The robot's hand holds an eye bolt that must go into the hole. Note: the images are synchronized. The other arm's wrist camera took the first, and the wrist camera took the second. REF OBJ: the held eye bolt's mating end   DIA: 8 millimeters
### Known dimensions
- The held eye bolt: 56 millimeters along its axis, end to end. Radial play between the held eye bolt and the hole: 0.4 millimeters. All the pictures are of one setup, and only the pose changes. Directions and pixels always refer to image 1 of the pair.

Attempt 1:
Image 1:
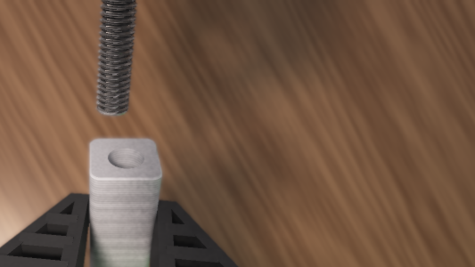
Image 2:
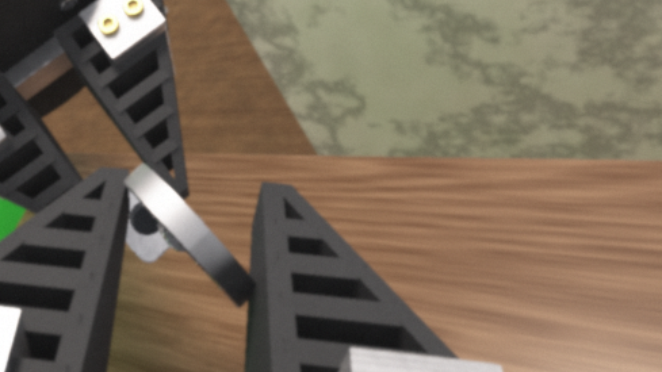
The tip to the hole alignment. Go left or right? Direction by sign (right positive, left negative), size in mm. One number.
4.0

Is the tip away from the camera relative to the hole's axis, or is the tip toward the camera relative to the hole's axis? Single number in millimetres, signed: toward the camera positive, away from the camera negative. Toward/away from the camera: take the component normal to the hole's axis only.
-5.8

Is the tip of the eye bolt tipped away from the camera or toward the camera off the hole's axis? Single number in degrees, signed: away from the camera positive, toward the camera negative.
-5

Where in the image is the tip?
(112, 109)

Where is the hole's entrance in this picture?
(126, 158)

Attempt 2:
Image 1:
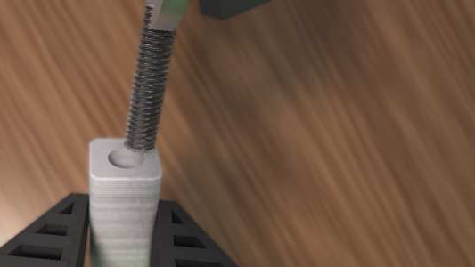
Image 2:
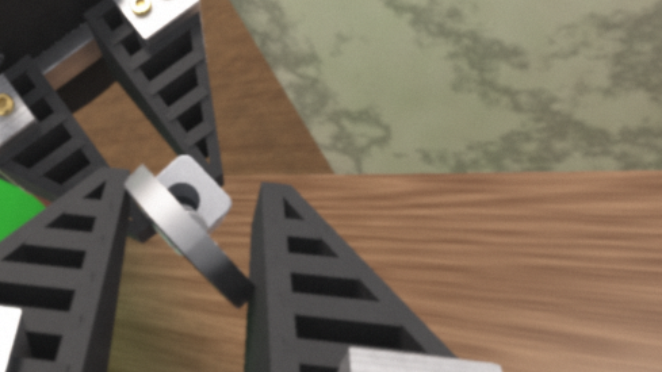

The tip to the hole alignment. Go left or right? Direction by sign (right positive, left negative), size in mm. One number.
-2.9

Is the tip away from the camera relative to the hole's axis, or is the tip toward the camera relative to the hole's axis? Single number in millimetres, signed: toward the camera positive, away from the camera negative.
-4.2

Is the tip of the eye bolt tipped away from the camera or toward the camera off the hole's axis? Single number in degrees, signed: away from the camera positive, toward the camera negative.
-9

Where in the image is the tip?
(138, 146)

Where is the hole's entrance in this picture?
(126, 158)

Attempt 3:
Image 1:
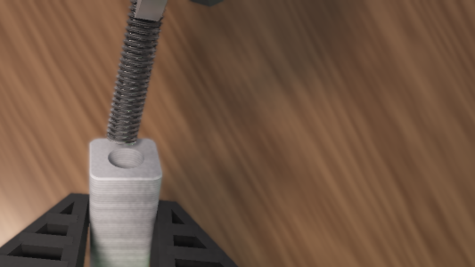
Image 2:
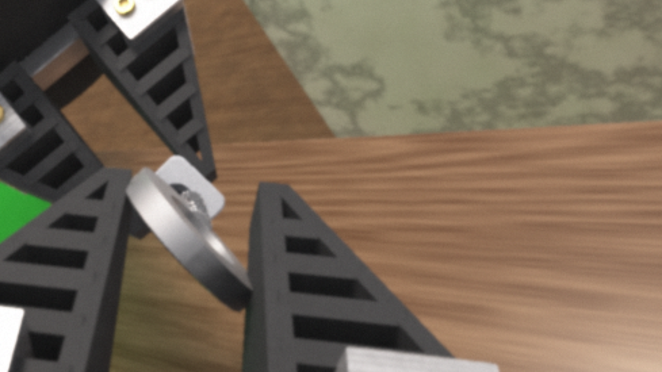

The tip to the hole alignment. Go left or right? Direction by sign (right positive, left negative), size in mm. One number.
1.5

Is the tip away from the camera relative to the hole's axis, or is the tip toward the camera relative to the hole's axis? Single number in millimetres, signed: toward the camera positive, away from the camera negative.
-3.5

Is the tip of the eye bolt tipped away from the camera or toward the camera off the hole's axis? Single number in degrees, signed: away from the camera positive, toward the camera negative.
-9

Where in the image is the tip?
(121, 138)

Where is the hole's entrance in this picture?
(126, 158)

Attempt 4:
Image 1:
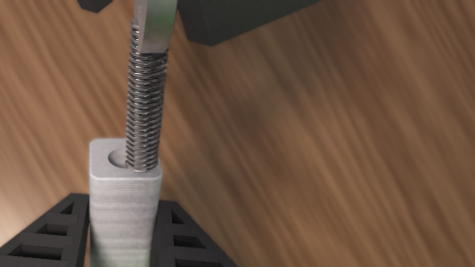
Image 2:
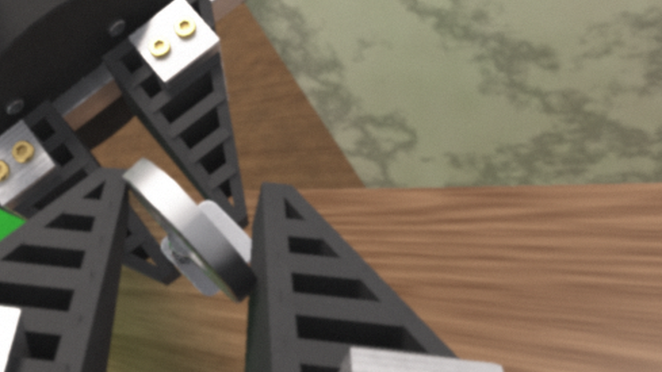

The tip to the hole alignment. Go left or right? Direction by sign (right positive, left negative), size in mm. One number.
-3.7

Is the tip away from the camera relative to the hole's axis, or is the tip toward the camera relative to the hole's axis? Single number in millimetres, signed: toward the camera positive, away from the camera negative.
2.6

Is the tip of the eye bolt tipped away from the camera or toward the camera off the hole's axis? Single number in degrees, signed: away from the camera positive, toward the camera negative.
-2

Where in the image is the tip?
(141, 164)

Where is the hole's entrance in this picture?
(126, 158)
